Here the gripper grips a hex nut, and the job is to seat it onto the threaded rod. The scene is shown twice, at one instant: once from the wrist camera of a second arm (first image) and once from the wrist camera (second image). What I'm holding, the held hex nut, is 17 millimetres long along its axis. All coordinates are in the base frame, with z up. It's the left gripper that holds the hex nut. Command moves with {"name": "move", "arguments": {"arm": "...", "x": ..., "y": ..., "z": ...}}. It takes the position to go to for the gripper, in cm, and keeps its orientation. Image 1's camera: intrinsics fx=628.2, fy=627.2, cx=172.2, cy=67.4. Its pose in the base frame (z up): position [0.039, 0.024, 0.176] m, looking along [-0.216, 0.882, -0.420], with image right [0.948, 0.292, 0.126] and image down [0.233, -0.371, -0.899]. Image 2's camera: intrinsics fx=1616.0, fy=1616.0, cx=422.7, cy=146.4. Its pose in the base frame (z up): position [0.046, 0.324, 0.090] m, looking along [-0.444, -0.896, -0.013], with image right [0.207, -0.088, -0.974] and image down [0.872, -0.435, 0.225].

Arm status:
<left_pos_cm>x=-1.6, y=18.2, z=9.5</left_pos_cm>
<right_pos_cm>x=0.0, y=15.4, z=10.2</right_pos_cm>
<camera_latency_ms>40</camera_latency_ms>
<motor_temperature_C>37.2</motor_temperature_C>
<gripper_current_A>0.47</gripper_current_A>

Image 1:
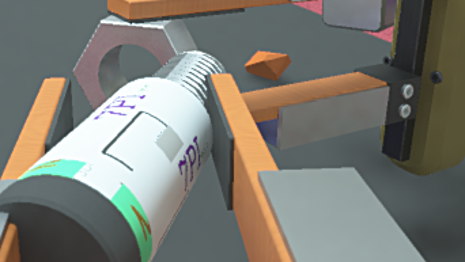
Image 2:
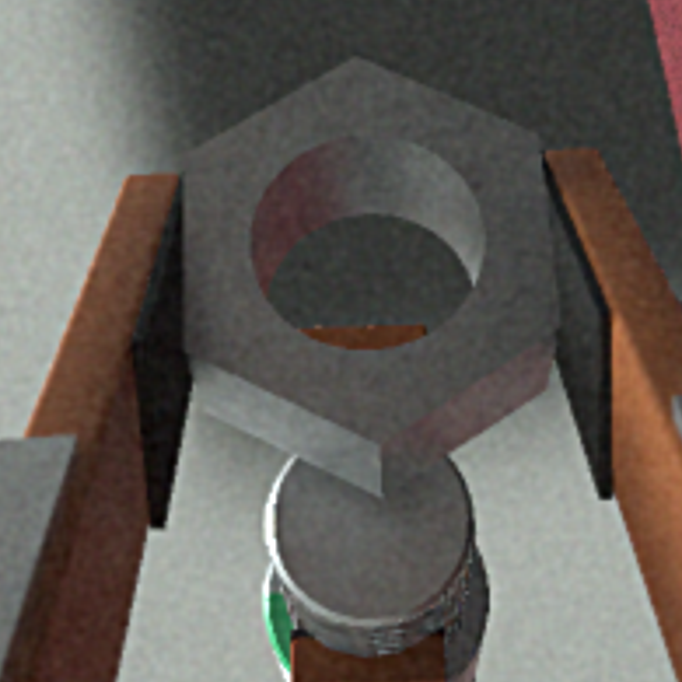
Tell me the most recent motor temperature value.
37.2 C

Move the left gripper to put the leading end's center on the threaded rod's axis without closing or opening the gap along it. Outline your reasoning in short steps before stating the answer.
Now at x=-1.6, y=18.2, z=9.5
Move by x=1.9, y=0.0, z=0.4
x: -1.6 + 1.9 = 0.3
y: 18.2 + 0.0 = 18.2
z: 9.5 + 0.4 = 9.9
=> {"name": "move", "arguments": {"arm": "left", "x": 0.3, "y": 18.2, "z": 9.9}}
